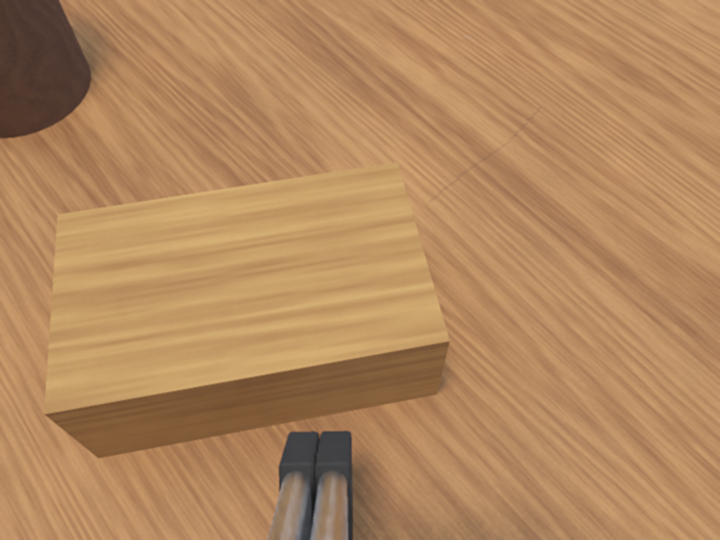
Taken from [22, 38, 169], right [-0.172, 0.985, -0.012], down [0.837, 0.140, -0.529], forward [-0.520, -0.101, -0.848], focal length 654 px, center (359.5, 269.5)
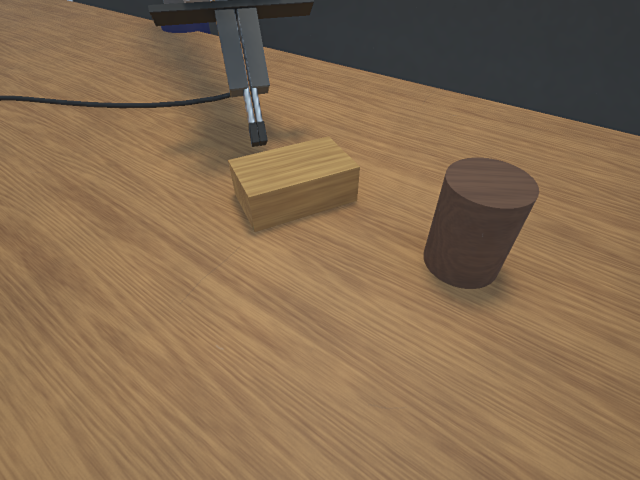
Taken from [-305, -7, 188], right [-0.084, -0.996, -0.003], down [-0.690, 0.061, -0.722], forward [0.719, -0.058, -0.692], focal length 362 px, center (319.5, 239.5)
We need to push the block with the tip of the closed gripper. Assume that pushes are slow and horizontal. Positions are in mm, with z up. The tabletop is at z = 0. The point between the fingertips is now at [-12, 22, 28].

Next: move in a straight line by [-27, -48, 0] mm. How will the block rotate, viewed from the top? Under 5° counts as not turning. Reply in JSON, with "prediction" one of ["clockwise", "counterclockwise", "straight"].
{"prediction": "clockwise"}

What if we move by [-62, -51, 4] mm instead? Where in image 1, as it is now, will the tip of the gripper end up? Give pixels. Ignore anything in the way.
[180, 204]

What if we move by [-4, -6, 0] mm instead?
[299, 452]
